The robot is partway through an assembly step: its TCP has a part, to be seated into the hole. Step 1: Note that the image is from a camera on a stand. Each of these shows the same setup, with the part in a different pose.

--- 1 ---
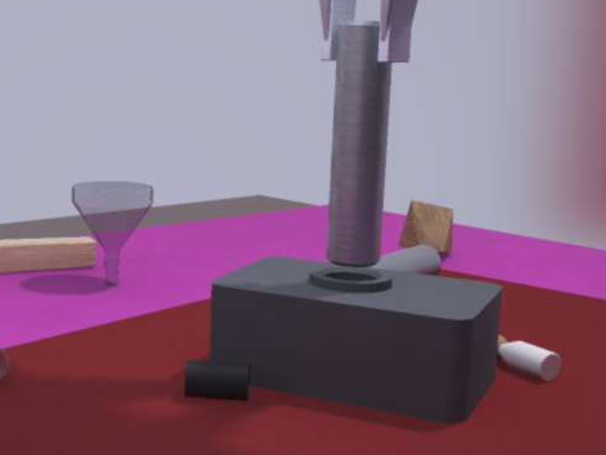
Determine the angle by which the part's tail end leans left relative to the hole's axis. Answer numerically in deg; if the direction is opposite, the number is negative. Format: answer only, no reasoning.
0

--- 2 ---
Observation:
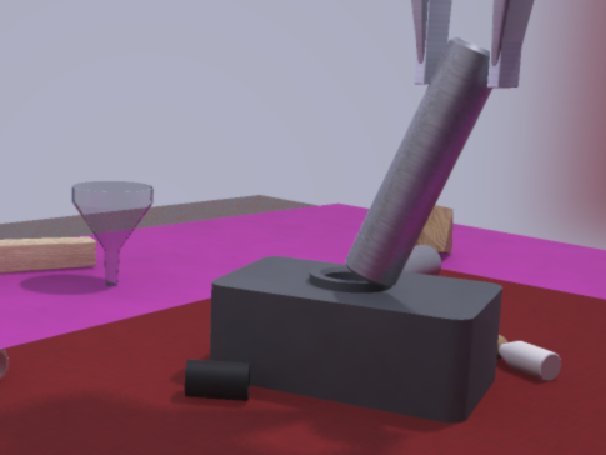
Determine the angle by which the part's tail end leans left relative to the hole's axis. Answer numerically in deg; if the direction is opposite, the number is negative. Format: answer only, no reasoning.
-21

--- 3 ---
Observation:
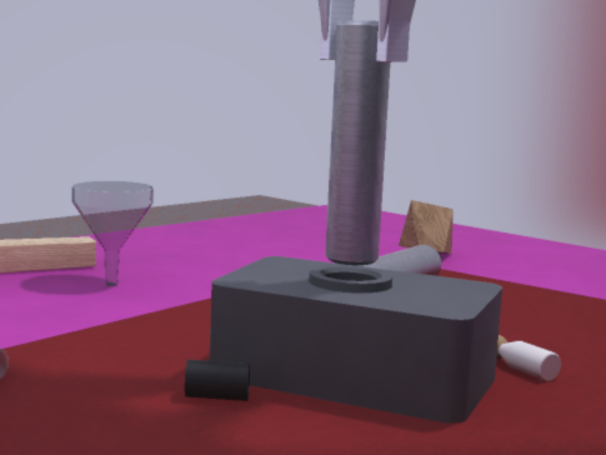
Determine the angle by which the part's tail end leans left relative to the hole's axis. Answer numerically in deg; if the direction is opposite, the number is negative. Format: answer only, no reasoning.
0

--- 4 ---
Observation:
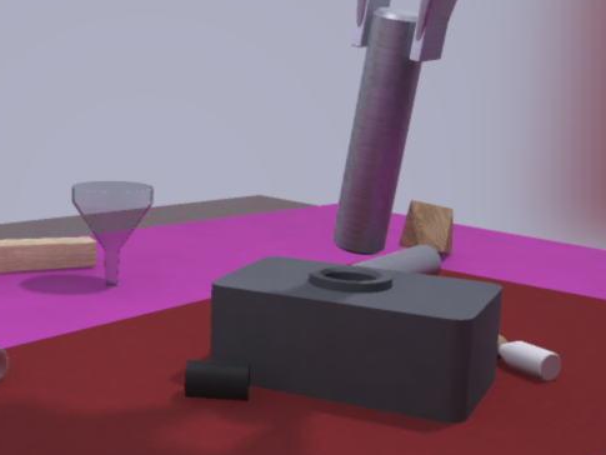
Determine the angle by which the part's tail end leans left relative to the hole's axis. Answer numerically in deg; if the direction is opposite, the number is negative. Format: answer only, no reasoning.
-7

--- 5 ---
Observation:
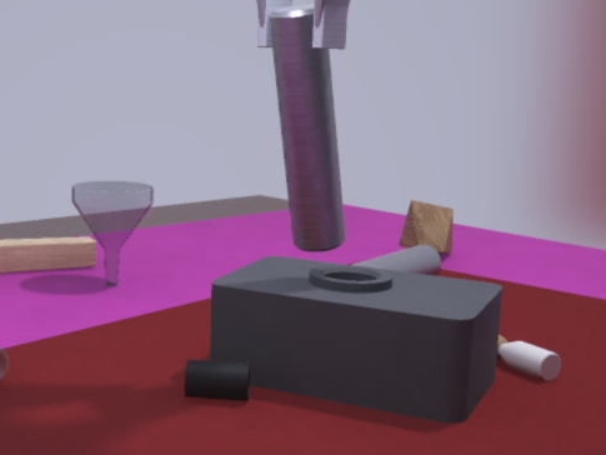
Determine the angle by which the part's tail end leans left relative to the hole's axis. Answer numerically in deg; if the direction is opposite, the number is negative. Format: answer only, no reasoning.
+8

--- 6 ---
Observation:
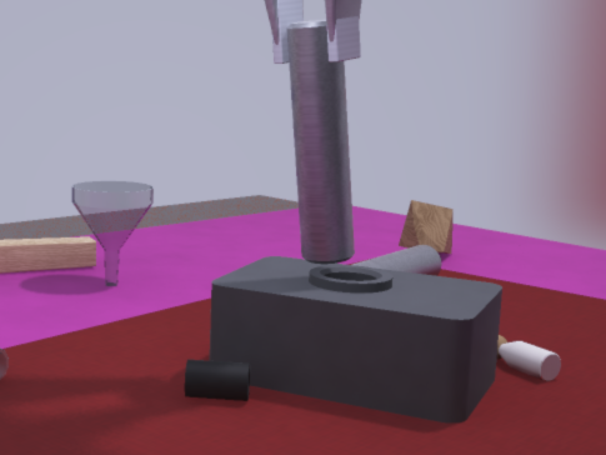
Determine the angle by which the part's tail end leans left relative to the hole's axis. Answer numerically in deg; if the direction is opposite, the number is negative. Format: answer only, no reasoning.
+6
